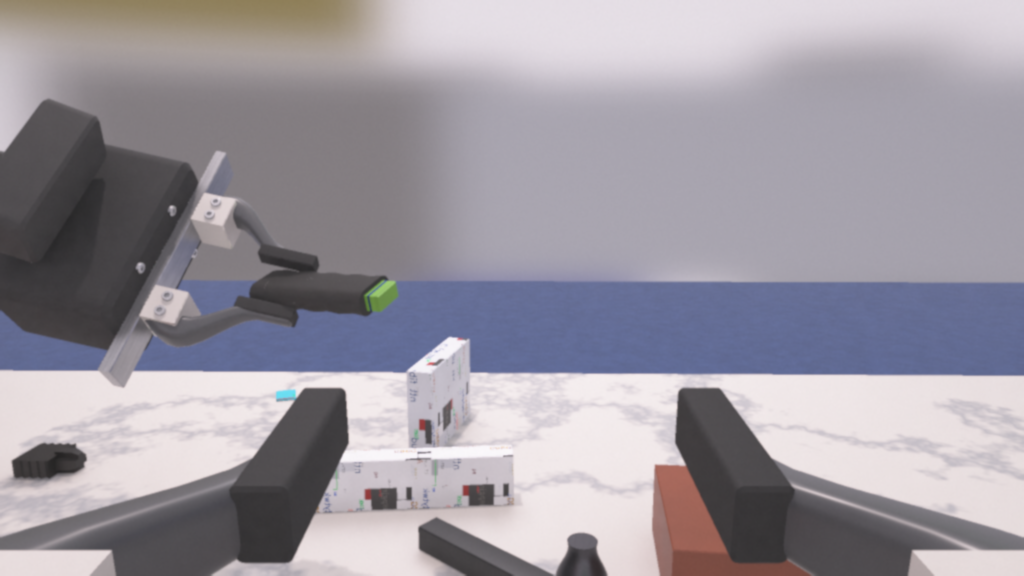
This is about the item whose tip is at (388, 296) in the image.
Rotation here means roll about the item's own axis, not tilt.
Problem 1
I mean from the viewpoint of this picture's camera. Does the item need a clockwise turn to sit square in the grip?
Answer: no

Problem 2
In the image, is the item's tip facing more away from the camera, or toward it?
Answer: toward

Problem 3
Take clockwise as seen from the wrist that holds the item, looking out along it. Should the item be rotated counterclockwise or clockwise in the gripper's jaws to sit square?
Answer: clockwise

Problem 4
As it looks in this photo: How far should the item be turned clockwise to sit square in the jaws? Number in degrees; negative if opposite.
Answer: -32

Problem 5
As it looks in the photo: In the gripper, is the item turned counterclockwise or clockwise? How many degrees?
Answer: clockwise, 32°
